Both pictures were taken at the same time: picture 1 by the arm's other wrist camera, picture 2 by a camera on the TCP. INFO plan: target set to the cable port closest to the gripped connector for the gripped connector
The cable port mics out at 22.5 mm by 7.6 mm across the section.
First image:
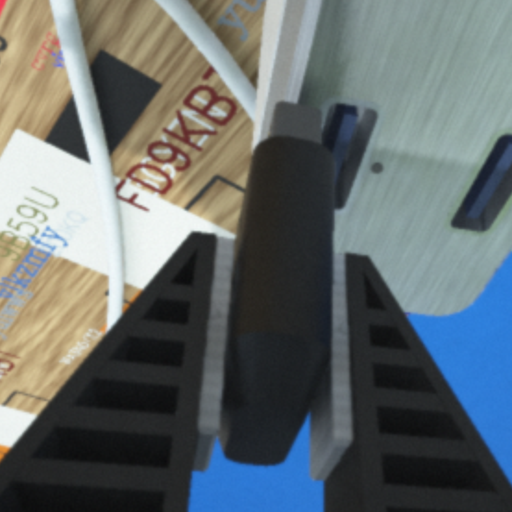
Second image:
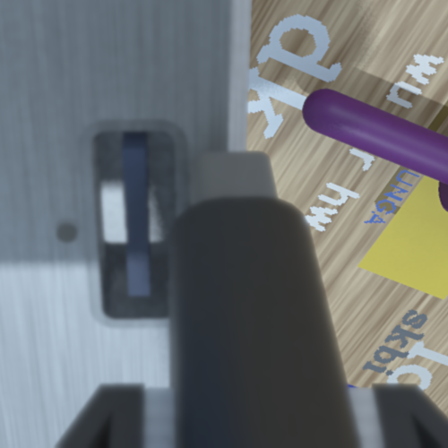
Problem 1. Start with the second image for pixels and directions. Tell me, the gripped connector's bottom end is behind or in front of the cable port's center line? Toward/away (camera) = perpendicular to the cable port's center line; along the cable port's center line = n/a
Behind

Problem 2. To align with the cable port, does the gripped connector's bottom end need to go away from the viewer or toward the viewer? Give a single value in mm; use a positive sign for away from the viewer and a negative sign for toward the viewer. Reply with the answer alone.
-1

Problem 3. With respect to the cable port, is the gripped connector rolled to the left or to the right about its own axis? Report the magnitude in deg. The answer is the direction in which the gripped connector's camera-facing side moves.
0.7 degrees right

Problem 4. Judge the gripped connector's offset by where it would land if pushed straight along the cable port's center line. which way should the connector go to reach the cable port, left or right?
left

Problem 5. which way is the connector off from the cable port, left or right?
right

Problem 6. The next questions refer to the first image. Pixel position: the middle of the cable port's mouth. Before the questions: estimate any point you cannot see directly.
(337, 160)

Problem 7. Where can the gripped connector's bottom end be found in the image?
(285, 158)

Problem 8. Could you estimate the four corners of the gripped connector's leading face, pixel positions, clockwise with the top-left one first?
(276, 98), (324, 108), (294, 209), (253, 202)

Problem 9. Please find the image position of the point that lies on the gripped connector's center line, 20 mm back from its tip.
(277, 257)

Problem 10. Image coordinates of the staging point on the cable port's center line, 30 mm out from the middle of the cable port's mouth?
(342, 315)

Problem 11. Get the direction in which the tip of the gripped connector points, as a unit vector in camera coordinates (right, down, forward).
[0.02, -0.79, 0.61]

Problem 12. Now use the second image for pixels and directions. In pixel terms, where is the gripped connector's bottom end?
(226, 248)

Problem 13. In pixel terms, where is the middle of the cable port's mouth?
(136, 231)

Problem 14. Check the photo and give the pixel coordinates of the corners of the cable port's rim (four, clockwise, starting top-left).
(89, 131), (175, 129), (177, 318), (102, 319)

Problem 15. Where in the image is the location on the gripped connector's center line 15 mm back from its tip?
(241, 361)

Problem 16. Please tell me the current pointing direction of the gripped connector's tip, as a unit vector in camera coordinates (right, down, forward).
[-0.04, -0.57, 0.82]

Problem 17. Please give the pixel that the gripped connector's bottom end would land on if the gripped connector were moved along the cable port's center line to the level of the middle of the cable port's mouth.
(225, 234)

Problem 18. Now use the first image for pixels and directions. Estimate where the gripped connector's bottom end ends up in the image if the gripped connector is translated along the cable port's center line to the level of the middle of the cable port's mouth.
(286, 149)

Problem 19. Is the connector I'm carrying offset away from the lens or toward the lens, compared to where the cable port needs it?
It's offset toward the lens.

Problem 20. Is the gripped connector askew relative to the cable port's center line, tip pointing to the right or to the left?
Right

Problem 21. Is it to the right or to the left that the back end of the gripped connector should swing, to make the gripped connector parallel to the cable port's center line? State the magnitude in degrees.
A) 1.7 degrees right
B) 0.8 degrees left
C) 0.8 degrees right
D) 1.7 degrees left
A
